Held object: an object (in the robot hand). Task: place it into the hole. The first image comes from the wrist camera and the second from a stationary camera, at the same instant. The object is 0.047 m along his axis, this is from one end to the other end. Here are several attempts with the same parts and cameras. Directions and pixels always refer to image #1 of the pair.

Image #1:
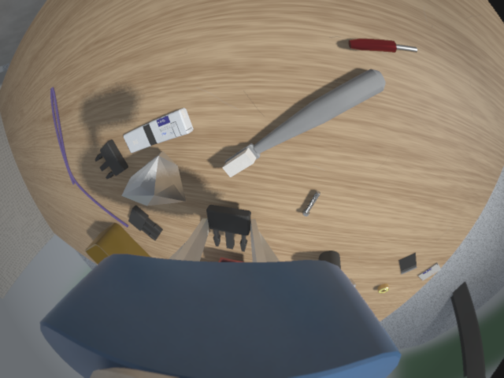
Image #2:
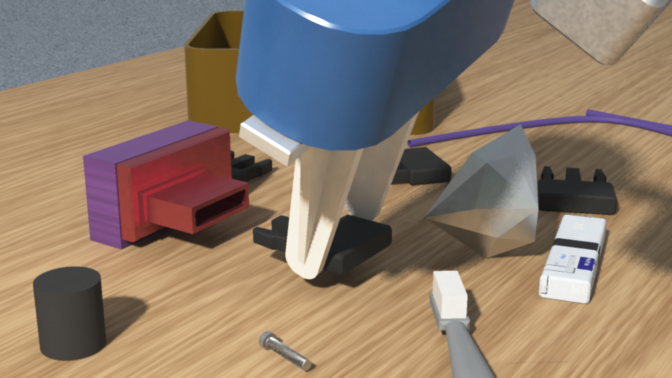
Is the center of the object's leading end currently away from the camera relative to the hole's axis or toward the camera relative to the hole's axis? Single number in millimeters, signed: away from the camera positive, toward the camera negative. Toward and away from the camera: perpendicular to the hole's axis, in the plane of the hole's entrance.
+5.0
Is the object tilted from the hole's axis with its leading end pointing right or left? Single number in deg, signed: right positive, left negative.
-2
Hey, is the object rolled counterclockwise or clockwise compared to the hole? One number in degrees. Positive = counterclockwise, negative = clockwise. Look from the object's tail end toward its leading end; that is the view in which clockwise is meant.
+2
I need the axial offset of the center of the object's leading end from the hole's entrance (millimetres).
25.6 mm

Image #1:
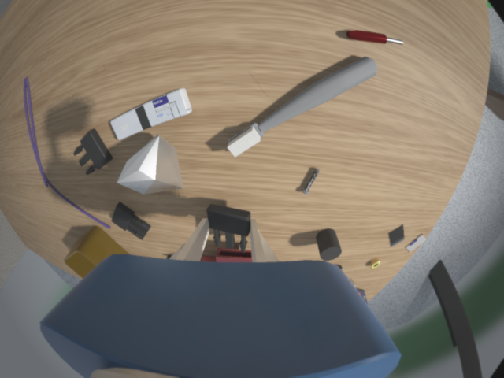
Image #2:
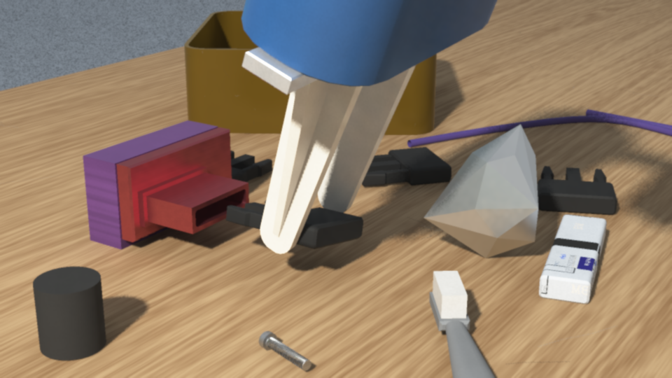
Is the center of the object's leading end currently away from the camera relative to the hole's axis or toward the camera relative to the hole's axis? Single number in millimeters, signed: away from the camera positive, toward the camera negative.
+0.5
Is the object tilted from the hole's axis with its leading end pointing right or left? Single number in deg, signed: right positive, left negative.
0
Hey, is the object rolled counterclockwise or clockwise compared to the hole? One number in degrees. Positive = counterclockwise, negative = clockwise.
-12
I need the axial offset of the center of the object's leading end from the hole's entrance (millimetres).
11.5 mm

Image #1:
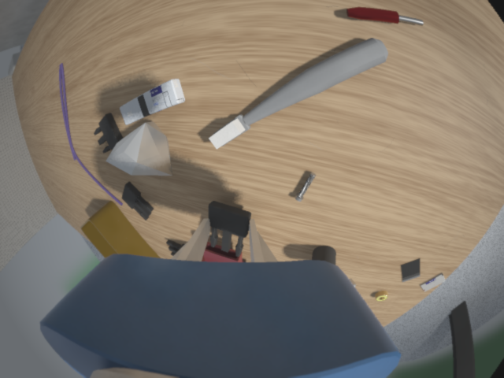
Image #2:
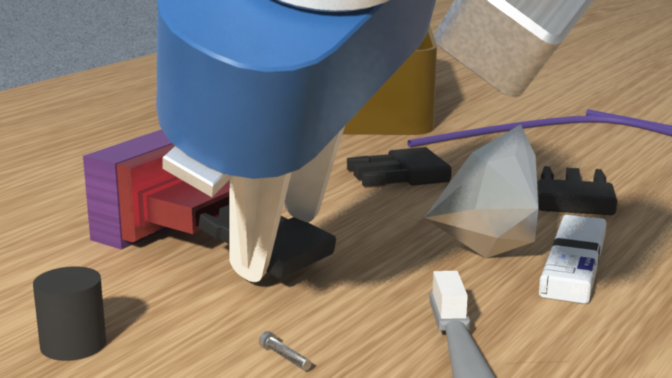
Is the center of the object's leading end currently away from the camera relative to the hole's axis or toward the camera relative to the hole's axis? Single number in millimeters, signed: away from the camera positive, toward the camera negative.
-2.5
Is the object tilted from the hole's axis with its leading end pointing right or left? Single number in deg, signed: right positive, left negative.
-8
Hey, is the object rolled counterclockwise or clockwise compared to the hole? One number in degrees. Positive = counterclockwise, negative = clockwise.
-2
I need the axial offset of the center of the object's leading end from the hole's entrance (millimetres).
4.9 mm

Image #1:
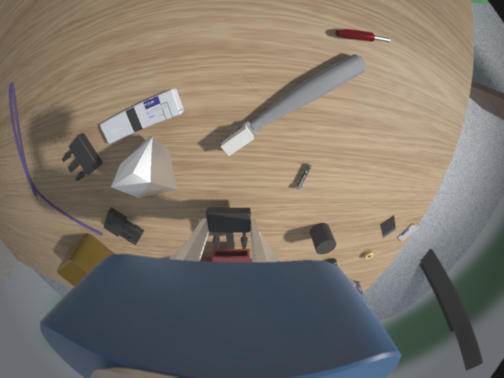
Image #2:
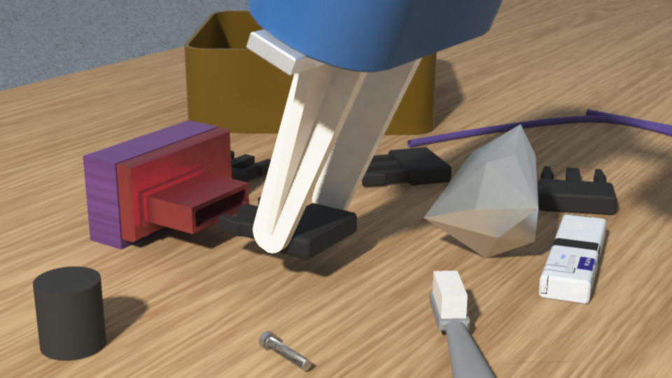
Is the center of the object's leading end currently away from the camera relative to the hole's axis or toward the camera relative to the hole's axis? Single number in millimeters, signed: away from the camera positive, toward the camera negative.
0.0
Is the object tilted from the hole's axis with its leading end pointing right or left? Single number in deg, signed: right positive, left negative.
0
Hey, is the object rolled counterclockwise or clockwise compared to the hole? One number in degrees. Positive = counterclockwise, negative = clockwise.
0
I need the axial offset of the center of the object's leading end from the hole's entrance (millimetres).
10.9 mm
